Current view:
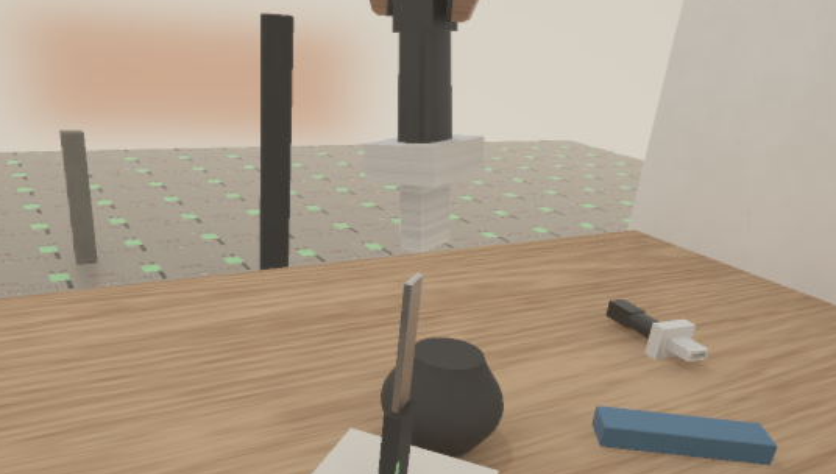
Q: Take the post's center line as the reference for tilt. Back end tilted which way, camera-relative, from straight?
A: Away from the camera.

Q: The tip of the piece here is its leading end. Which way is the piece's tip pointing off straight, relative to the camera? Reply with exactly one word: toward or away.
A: toward

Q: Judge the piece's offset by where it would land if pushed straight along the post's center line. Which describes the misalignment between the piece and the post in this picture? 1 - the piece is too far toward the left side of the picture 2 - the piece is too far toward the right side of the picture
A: 2

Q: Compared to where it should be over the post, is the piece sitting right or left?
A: right

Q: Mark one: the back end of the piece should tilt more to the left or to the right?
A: right
